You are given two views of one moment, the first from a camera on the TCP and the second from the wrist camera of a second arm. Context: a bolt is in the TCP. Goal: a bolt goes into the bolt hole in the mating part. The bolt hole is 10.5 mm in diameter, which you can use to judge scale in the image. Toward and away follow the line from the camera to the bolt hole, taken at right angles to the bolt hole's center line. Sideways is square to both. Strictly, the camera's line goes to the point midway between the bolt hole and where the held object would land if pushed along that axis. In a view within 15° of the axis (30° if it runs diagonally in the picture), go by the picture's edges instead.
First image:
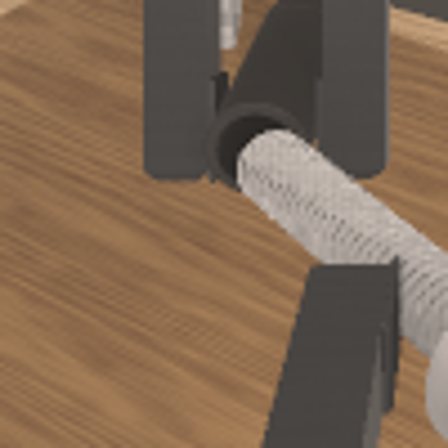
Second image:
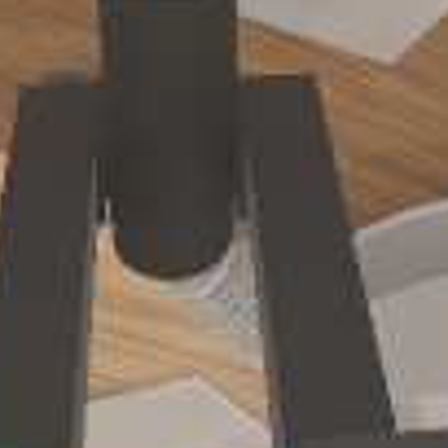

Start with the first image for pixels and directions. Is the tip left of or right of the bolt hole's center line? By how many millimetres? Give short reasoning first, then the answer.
Tip at x=270, y=163, bolt hole at x=256, y=150
Gap along the axis ≈ 4.3 mm
Pushed straight in, it lands at x=275, y=150
Its miss has a component of 17.8 px right
Scale that way ≈ 7.6 px/mm
Offset = 17.8 / 7.6 = 2.3 mm
So: 2.3 mm right
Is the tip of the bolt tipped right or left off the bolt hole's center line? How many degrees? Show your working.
Tip at x=270, y=163
30 mm back along its center line: x=382, y=258
If it were straight, that would be at x=226, y=280
The difference has a component of 139.8 px right
At about 8.89 px/mm, that's 139.8 / 8.89 = 15.7 mm
Its rear end leans asin(15.7 / 30) = 32° that way, so its tip points left
So: 32 degrees left
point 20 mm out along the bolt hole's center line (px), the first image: x=227, y=220
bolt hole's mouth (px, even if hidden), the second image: x=173, y=232
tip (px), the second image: x=196, y=256
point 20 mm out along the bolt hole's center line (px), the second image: x=175, y=344
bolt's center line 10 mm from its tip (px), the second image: x=243, y=299
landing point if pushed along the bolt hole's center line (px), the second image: x=195, y=231
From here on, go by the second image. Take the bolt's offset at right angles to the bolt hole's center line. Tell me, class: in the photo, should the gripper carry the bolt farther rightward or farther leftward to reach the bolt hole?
It should carry it farther leftward.
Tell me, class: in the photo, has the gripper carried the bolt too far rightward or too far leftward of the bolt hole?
It has carried it too far rightward.
